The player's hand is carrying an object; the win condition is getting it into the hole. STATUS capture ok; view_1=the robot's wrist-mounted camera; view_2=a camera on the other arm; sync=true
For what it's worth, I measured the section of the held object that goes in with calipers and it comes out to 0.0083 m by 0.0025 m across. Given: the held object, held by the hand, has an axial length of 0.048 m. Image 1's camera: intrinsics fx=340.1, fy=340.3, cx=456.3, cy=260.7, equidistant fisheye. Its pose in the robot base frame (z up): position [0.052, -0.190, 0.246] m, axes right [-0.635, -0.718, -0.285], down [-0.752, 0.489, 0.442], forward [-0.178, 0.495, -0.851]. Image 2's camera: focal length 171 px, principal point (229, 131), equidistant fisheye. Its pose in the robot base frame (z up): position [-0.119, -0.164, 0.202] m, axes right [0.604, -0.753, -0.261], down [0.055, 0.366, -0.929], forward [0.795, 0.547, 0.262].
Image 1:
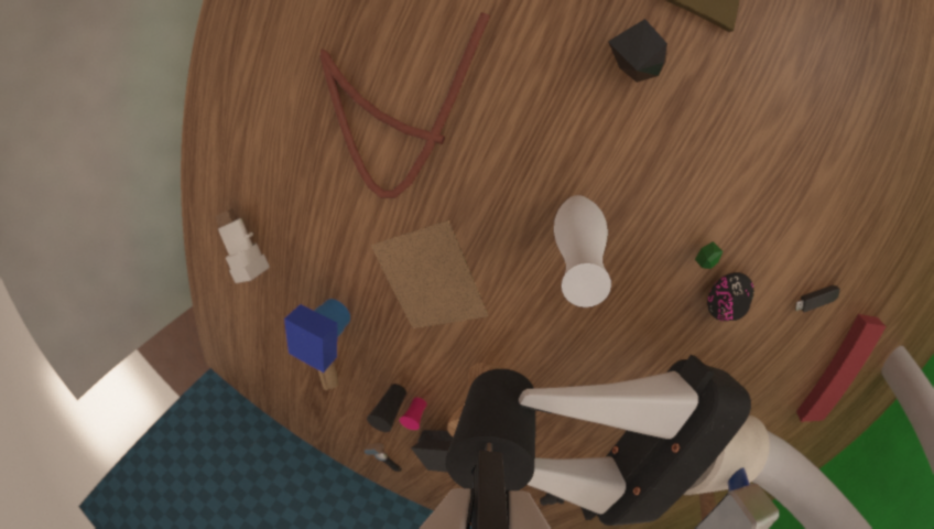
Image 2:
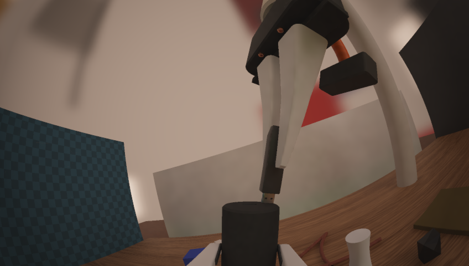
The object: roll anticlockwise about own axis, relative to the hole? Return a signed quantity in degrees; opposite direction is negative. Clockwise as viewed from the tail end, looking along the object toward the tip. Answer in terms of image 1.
13
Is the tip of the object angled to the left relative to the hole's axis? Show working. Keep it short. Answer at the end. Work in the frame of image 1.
Tip at (487, 451)
30 mm back along its center line: (488, 510)
If it were straight, that would be at (473, 515)
The difference has a component of 13.1 px to the right
At about 3.49 px/mm, that's 13.1 / 3.49 = 3.8 mm
Its tail end leans asin(3.8 / 30) = 7° that way, so its tip points to the left
Answer: Yes
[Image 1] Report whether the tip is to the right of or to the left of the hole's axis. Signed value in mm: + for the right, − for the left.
2.2
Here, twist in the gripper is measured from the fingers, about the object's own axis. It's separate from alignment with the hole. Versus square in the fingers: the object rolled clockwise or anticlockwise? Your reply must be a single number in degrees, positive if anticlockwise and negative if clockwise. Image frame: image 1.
-9
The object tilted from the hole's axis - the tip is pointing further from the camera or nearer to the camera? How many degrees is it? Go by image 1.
Further, 7°
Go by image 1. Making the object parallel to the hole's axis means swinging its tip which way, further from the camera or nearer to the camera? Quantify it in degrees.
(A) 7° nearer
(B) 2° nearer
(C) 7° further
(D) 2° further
A
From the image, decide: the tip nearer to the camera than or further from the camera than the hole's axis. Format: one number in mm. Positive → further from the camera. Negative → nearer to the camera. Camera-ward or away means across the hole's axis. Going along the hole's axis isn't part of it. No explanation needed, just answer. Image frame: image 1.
-10.7
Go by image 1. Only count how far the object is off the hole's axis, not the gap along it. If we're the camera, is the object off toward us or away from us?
toward us
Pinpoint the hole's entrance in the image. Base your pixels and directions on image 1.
(477, 468)
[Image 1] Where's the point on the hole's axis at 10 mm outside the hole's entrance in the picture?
(473, 487)
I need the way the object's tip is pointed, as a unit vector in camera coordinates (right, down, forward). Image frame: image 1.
[0.07, -0.09, 0.99]
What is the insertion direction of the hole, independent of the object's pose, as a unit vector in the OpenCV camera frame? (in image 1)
[0.20, -0.19, 0.96]
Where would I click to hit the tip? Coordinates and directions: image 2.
(267, 203)
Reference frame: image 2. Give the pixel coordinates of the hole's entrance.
(249, 204)
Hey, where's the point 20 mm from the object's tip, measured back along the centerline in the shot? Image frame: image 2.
(272, 171)
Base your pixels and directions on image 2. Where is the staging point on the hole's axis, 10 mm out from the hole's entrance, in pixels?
(249, 188)
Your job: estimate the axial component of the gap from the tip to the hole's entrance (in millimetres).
0.6 mm
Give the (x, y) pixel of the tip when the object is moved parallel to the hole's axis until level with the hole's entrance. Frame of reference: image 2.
(267, 204)
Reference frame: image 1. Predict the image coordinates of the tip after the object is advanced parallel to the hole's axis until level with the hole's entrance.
(487, 450)
